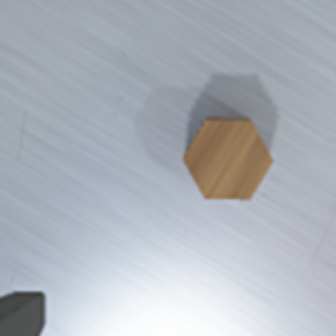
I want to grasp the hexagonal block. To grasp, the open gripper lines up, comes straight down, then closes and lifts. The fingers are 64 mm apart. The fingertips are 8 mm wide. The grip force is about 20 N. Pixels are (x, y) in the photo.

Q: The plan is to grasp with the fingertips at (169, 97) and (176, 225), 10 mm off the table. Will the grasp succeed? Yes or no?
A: No
